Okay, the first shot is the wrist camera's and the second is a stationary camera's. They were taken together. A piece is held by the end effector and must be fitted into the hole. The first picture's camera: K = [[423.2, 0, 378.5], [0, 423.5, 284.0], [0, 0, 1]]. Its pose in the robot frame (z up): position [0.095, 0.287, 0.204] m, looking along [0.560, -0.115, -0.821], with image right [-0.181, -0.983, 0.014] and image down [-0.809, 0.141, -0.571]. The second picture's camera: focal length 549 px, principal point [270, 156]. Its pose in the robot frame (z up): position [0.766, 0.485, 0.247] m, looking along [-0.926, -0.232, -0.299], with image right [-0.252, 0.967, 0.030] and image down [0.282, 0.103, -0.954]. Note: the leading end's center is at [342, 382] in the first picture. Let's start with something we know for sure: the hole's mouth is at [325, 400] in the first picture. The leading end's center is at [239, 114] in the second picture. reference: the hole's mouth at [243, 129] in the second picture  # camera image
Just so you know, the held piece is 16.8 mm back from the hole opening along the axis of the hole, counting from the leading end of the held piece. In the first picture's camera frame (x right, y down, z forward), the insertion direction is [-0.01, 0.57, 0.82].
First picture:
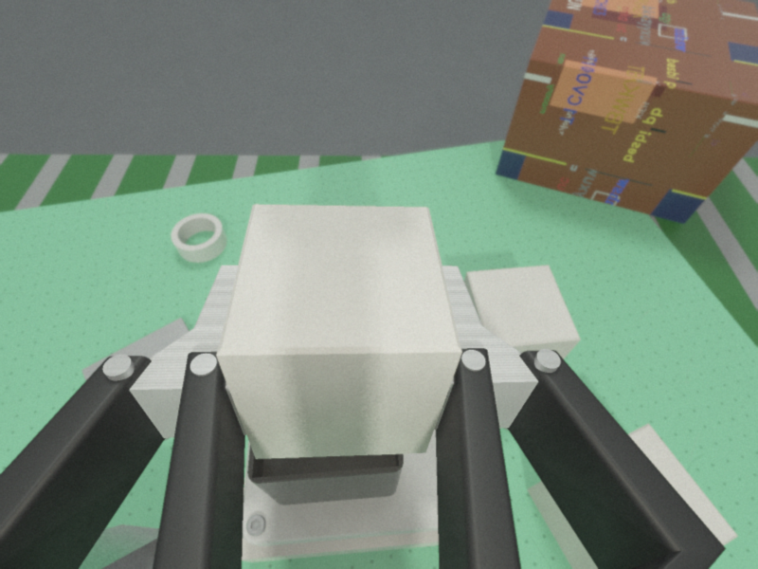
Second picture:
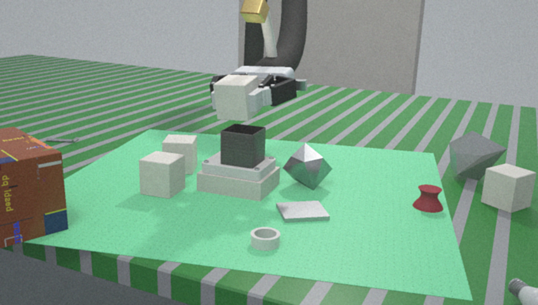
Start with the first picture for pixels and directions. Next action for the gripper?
Swing the piece's rear end 5° to the left and 8° toward the viewer, pivoting on its leading end. Shift the piece 5.6 mm to the left and 2.4 mm away from the viewer. Then push it straight in.

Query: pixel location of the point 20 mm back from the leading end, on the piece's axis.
[342, 338]

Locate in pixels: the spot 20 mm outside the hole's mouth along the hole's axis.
[319, 374]

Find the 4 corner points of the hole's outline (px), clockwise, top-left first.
[263, 344], [386, 336], [399, 466], [252, 477]

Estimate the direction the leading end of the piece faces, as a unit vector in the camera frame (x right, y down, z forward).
[-0.06, 0.69, 0.72]

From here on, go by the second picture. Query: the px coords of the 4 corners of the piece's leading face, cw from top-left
[218, 119], [232, 108], [260, 110], [247, 121]

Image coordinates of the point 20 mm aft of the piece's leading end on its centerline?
[238, 99]

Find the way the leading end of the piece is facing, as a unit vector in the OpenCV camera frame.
[0.08, 0.91, 0.41]

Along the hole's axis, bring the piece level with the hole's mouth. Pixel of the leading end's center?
[239, 128]

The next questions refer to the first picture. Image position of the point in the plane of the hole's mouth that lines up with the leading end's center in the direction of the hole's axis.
[345, 403]
